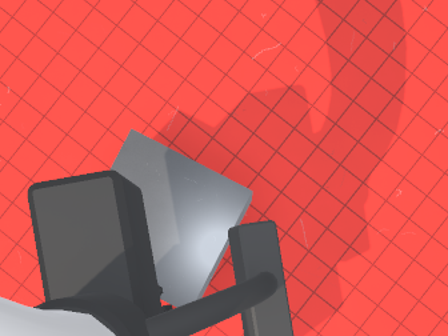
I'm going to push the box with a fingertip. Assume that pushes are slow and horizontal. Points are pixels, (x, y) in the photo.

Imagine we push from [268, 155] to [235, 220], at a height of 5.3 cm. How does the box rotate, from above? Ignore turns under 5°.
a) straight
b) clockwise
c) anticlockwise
b
